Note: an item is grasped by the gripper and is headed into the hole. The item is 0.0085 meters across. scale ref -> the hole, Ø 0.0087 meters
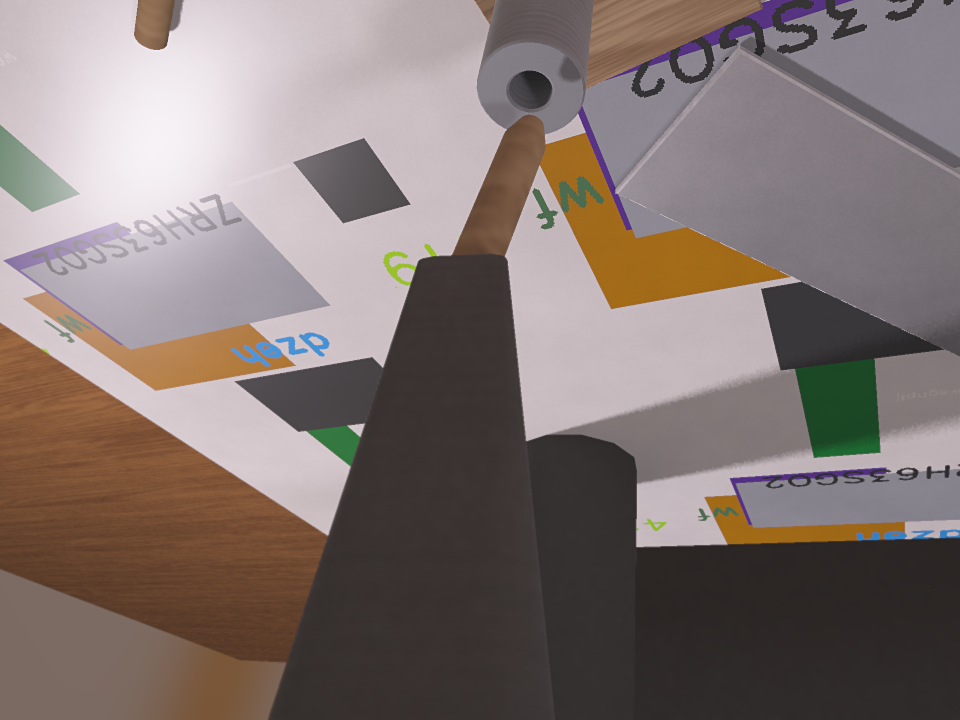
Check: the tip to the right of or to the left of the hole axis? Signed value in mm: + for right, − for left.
1.2
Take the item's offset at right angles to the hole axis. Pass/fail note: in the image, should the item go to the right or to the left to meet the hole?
To the left
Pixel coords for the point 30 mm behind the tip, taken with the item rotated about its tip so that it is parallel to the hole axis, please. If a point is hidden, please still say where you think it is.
[514, 236]
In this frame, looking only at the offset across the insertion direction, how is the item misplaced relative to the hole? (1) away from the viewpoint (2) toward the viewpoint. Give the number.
1
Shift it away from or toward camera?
Toward
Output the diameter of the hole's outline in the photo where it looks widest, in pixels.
44 px
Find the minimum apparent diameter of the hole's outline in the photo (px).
38 px
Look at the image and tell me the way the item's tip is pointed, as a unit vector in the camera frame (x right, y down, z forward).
[0.30, -0.82, 0.49]
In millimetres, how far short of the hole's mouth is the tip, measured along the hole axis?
8.0 mm
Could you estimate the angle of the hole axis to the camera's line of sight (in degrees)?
35.0 degrees
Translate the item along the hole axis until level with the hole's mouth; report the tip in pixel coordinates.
[535, 100]
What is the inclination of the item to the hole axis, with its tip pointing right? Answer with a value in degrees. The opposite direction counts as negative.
9.3
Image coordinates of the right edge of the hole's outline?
[551, 94]
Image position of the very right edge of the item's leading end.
[543, 128]
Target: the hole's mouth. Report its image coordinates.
[530, 91]
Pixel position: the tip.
[531, 125]
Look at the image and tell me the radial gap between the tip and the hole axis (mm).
2.2 mm
